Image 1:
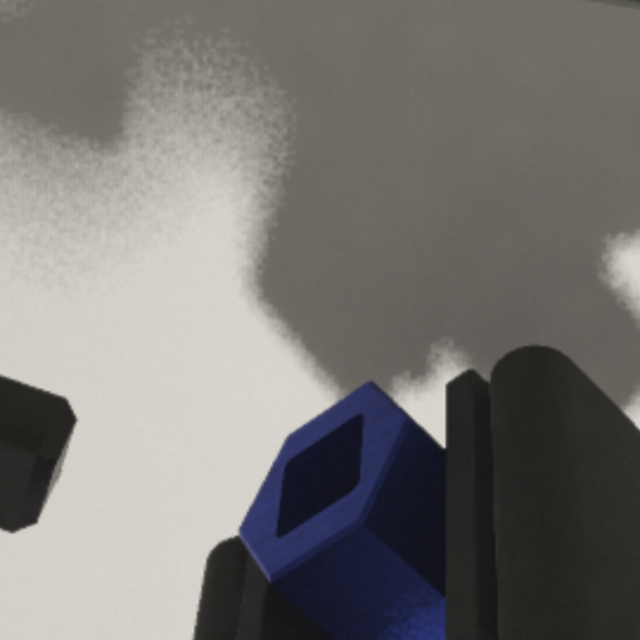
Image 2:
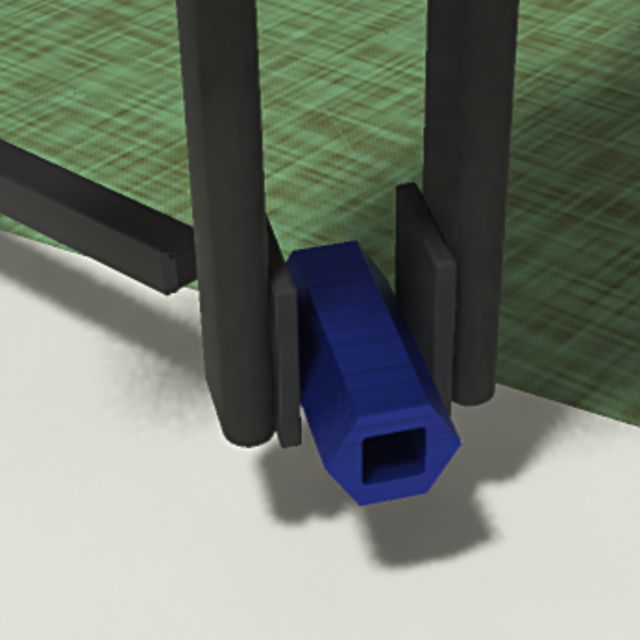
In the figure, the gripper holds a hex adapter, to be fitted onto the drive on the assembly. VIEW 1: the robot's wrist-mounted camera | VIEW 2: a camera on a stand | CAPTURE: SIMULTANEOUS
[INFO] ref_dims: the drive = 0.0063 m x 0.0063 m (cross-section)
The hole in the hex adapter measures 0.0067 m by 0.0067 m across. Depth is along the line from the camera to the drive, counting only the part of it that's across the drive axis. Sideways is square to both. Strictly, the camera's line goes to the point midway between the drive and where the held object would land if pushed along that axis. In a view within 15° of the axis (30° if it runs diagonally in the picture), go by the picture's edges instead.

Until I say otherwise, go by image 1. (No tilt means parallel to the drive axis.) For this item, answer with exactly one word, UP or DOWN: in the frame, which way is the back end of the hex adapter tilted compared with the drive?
DOWN
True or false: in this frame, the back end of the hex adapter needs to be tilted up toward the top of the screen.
True
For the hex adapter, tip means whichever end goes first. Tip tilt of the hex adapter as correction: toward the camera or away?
As correction, the tip should be tilted 27° away from the camera.
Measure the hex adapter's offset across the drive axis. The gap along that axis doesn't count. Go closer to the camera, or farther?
Farther.
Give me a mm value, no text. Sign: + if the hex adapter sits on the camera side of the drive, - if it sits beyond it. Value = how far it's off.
4.0
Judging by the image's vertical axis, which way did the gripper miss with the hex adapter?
Up
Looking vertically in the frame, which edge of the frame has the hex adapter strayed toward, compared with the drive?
The top edge
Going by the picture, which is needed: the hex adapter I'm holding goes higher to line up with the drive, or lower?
lower
